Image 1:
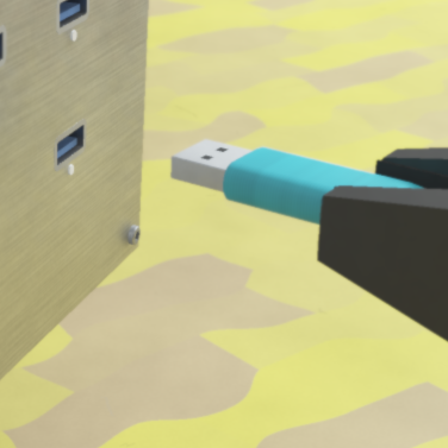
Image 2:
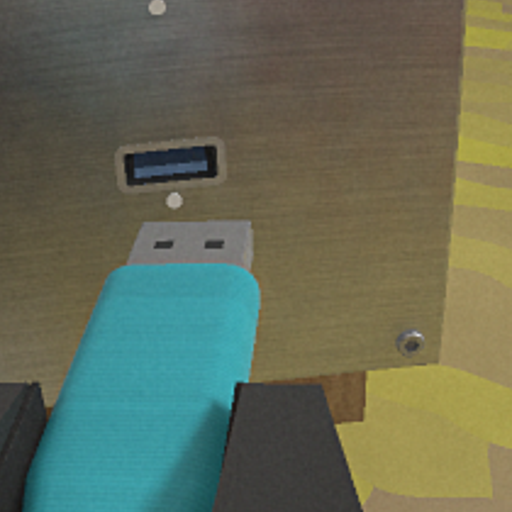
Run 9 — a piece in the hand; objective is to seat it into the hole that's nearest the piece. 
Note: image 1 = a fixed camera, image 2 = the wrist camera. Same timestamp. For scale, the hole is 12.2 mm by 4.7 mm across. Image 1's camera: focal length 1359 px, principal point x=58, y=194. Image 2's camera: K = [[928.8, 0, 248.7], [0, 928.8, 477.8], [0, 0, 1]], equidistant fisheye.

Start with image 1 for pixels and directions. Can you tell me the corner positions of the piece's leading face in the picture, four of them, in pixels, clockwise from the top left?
x=170, y=155, x=205, y=138, x=204, y=160, x=169, y=178

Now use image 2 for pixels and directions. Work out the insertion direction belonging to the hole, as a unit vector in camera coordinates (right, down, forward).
[-0.13, -0.66, 0.74]

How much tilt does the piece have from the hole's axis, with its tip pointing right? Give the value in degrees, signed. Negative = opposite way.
12.3

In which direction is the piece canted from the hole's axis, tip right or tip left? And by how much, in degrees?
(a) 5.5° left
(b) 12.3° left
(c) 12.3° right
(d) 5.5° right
c

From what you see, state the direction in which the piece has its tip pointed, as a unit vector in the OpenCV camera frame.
[0.09, -0.67, 0.74]

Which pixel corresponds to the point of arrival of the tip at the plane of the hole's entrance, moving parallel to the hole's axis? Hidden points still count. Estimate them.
x=183, y=159

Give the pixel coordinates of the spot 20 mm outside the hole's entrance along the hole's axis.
x=181, y=232

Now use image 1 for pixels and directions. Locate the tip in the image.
x=187, y=158

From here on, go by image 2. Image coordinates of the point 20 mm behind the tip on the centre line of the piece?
x=169, y=338

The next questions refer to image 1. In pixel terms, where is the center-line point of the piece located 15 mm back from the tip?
x=258, y=176

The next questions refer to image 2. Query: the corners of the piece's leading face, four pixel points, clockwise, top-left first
x=142, y=221, x=251, y=219, x=253, y=256, x=146, y=257

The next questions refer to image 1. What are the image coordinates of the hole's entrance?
x=70, y=144

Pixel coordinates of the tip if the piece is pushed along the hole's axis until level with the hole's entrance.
x=74, y=138

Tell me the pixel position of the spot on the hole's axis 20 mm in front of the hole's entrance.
x=167, y=161

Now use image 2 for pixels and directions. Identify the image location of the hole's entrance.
x=171, y=165

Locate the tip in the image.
x=197, y=238

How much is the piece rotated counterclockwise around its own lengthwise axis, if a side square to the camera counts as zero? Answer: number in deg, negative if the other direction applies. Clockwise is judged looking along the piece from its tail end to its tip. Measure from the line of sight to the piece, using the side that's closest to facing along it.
18.5

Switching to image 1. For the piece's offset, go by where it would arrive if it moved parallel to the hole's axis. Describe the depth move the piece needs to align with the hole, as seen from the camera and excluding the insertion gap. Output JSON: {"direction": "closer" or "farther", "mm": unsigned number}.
{"direction": "closer", "mm": 1}
